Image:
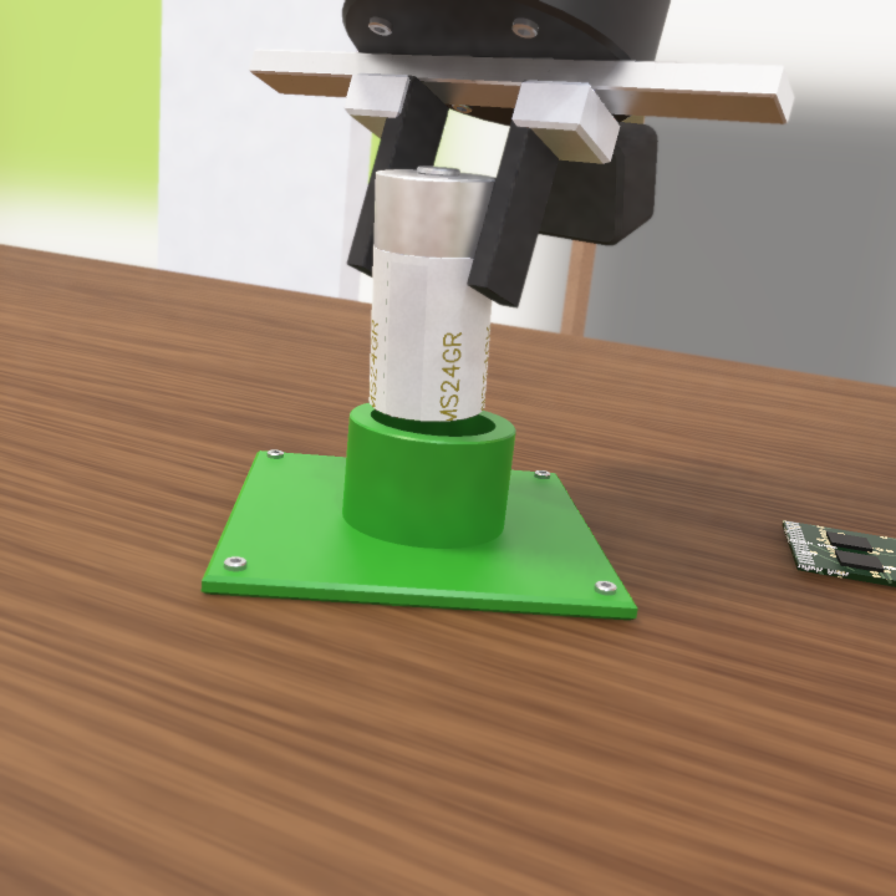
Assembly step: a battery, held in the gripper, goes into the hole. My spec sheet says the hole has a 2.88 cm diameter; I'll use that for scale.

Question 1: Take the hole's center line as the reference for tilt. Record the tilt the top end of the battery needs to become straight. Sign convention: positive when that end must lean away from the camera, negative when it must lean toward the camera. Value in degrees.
4.4°
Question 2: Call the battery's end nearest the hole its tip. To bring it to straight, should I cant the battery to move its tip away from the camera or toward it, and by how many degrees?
Tip toward the camera, 4.4°
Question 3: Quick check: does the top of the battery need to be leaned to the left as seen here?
No.
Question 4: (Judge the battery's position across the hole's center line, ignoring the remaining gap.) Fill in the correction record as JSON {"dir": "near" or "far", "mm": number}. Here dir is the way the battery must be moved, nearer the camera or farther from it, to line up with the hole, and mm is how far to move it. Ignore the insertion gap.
{"dir": "far", "mm": 1.9}
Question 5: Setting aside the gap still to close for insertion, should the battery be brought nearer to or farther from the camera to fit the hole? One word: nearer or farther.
farther
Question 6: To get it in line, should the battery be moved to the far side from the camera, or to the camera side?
To the far side from the camera, 1.9 mm.
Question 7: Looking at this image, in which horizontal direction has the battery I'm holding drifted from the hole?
To the left.
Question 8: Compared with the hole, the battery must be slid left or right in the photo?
Right
